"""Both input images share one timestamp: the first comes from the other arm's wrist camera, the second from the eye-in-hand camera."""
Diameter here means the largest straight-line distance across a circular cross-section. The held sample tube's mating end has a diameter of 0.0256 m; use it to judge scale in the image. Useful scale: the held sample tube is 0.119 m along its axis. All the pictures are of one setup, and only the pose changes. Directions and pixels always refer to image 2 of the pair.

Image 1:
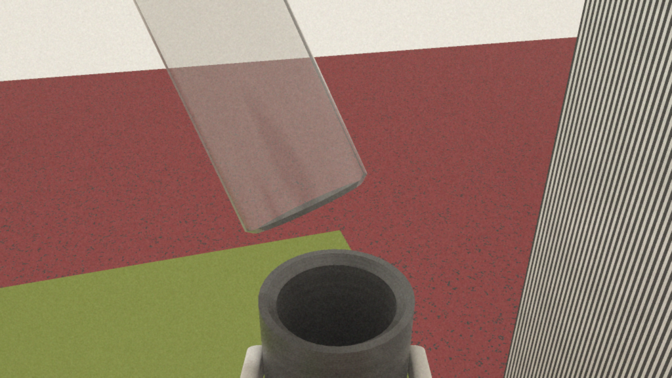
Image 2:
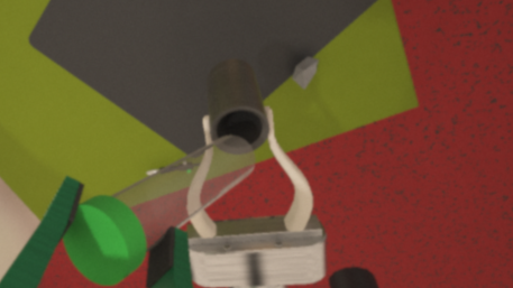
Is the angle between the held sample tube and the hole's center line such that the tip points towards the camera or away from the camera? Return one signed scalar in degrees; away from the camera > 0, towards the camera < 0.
+24
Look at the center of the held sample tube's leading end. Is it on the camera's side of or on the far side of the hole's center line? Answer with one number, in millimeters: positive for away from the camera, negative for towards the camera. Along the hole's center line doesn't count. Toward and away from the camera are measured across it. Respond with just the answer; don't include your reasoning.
+1.3
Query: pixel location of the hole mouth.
(239, 131)
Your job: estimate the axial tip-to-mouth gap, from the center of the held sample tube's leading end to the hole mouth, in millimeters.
22.7 mm

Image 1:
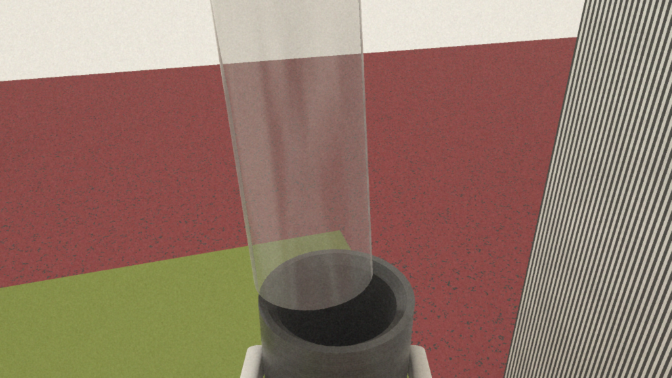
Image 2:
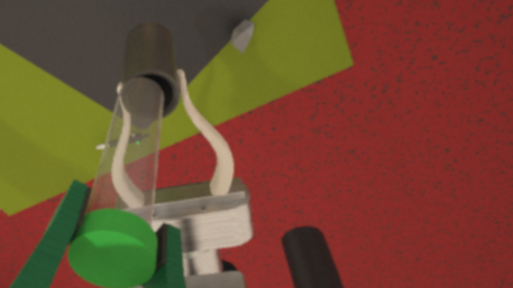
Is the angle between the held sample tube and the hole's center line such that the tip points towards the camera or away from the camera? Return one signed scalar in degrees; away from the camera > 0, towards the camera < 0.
+4
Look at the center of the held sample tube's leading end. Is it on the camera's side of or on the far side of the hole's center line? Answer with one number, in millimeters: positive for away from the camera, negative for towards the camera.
-1.4
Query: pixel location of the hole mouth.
(150, 96)
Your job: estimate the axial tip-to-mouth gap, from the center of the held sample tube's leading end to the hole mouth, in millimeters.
2.6 mm

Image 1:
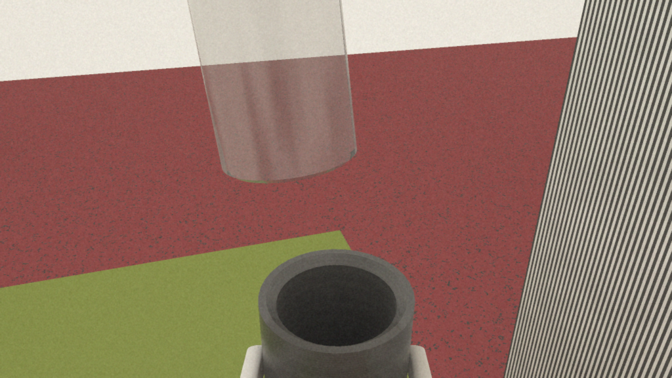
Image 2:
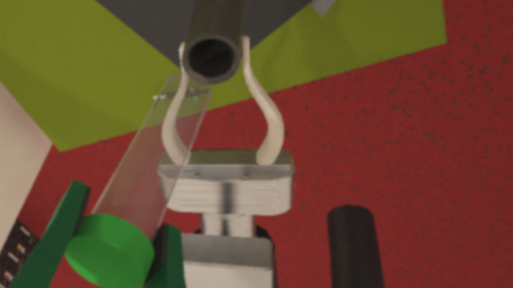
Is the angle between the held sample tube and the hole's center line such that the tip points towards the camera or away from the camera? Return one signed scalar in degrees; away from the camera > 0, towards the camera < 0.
+5
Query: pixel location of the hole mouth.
(210, 60)
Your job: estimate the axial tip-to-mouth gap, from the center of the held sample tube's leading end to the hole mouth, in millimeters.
30.5 mm
